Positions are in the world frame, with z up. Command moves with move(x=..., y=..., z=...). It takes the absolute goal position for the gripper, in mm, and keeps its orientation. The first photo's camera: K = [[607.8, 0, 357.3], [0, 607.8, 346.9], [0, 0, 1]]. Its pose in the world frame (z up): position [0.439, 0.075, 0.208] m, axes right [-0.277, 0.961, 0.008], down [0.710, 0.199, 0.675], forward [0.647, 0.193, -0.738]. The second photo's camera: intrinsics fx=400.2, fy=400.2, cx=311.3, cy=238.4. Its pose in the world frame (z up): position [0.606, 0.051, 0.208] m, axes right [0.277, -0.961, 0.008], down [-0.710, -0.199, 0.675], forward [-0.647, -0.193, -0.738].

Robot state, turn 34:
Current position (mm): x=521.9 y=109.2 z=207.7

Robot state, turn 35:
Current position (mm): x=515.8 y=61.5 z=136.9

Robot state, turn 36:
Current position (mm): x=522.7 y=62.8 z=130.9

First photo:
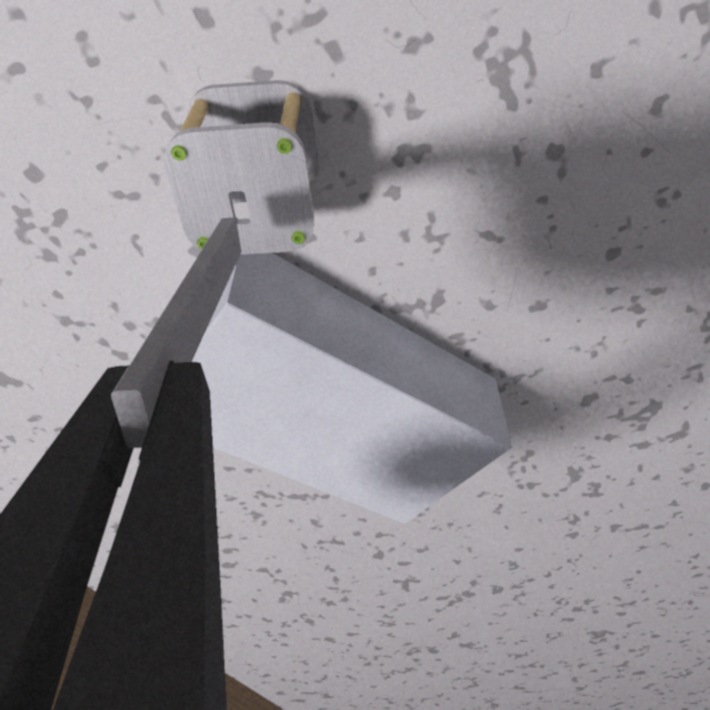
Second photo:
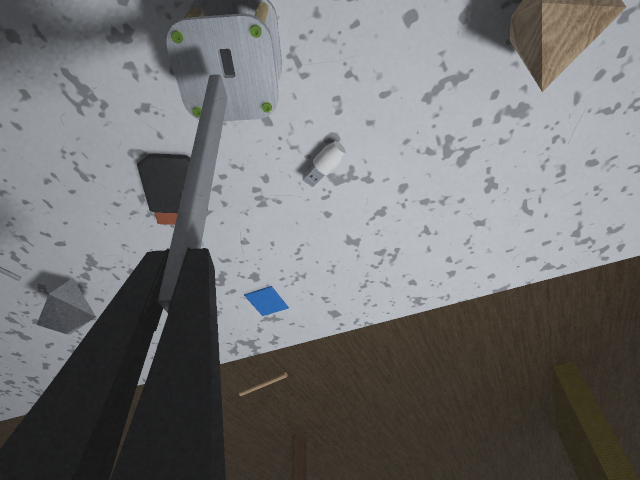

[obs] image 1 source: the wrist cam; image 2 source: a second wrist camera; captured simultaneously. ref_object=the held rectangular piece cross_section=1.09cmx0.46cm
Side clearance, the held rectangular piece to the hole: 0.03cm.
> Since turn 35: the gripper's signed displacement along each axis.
x=6.9 y=1.3 z=-6.0
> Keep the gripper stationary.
move(x=522.7, y=62.8, z=130.9)
